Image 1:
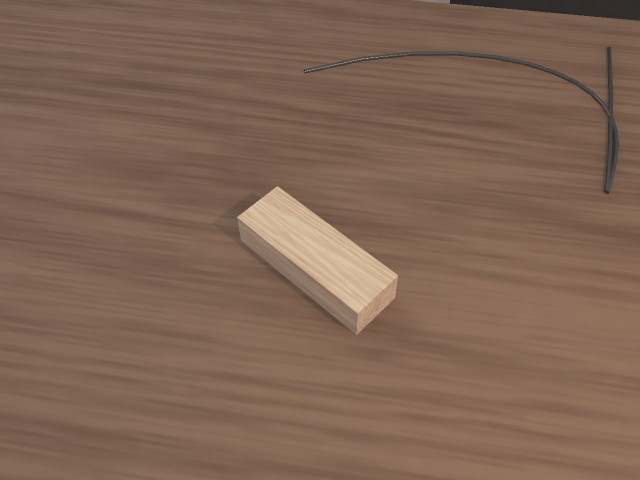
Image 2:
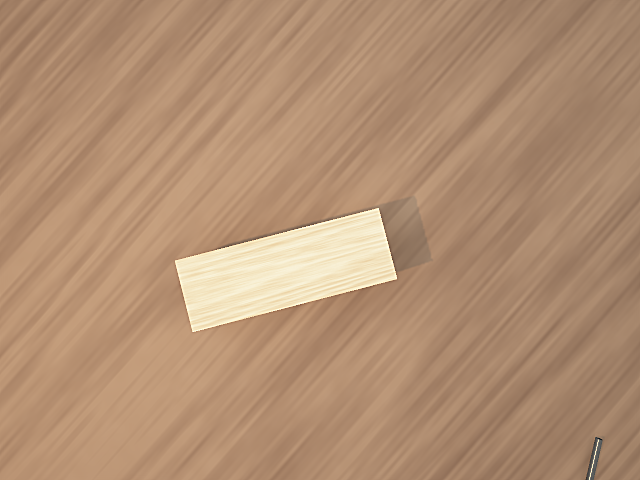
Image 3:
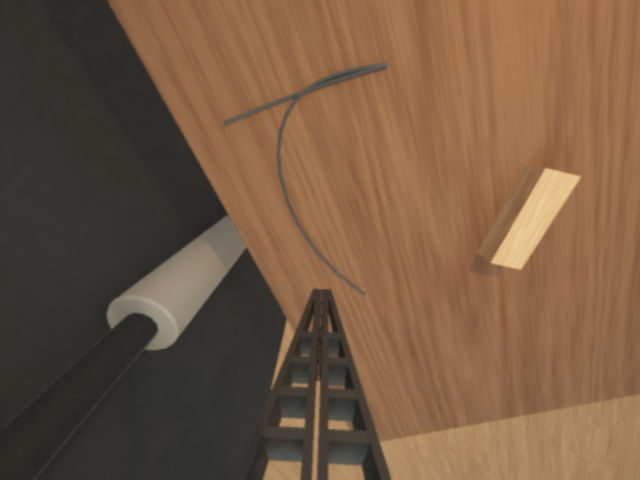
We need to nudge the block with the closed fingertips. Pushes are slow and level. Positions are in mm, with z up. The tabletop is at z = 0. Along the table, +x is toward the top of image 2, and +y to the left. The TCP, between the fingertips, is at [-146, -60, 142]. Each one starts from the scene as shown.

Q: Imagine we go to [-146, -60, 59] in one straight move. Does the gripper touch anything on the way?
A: No

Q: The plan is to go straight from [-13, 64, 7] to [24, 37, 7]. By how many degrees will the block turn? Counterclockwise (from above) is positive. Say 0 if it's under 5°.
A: -13

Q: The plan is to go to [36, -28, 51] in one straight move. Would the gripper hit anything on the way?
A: No

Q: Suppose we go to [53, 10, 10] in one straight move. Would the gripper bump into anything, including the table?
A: Yes

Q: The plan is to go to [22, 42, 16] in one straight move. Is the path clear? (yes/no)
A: no

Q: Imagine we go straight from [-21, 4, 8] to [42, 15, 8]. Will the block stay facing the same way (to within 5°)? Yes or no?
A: No

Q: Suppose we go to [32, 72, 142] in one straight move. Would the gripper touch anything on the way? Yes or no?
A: No

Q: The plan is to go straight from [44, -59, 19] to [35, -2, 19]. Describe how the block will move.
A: It slides along with almost no turn.

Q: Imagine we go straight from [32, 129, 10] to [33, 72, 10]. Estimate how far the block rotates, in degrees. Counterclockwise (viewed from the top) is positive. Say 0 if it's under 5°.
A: 0

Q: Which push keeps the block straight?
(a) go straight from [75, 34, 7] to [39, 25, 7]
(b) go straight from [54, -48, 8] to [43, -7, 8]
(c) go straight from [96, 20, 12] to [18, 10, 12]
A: (b)

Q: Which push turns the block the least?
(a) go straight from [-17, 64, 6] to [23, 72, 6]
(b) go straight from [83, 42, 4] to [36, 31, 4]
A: (b)
